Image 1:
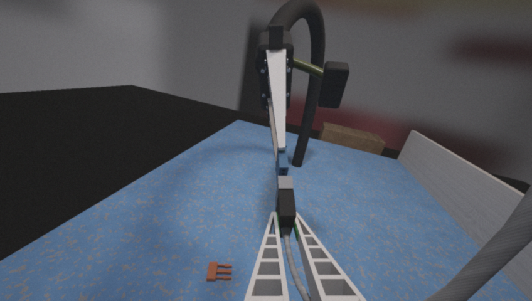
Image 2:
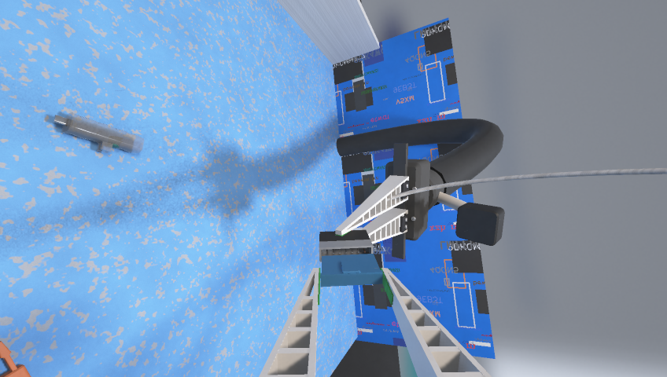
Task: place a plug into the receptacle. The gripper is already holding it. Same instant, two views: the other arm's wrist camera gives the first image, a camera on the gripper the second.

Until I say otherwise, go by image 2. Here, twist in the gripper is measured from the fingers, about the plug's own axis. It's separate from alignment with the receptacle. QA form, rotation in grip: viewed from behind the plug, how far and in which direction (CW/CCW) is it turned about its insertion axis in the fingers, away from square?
3.1° CCW
